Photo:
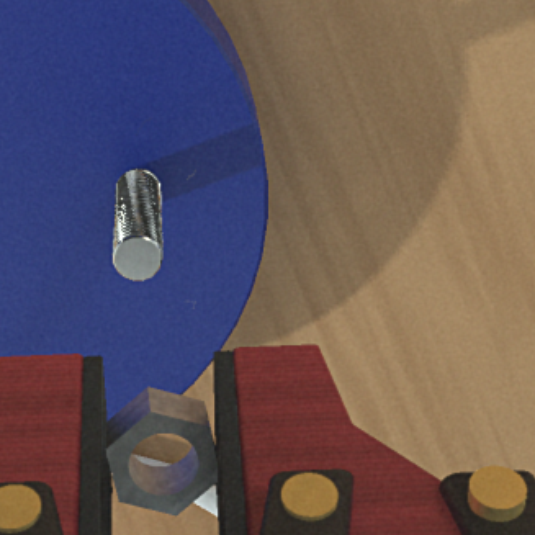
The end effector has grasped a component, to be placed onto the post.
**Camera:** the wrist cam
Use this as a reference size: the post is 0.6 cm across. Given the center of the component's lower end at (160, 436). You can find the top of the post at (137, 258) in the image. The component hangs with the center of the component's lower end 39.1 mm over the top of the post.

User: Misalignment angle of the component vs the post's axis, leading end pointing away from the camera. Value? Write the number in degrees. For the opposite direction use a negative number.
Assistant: 2
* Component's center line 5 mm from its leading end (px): (163, 463)
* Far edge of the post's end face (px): (137, 281)
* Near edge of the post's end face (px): (137, 236)
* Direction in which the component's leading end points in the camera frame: [-0.07, -0.31, 0.95]
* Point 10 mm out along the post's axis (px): (137, 297)
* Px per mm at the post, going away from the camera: 7.8
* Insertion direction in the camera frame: [-0.02, -0.34, 0.94]
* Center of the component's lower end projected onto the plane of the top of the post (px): (157, 260)
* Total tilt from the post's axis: 3°
